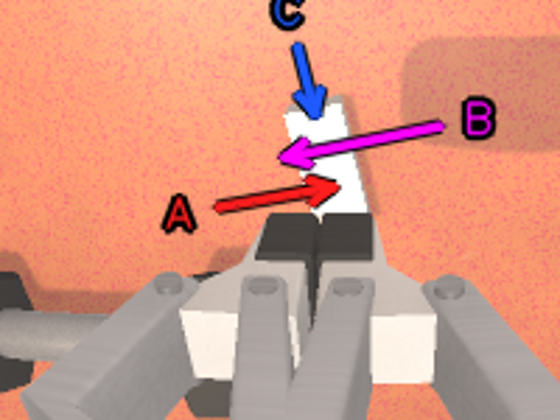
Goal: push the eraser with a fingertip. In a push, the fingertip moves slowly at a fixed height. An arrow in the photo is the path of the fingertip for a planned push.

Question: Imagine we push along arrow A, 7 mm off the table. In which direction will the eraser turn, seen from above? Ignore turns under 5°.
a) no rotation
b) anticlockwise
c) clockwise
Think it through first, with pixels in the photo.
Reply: The push goes from (218, 207) to (332, 187).
In the photo, it goes mostly right.
The center of mass is at (329, 166).
The push's line passes below the center of mass.
Pushing right, below the center of mass, turns it counterclockwise.
Answer: b
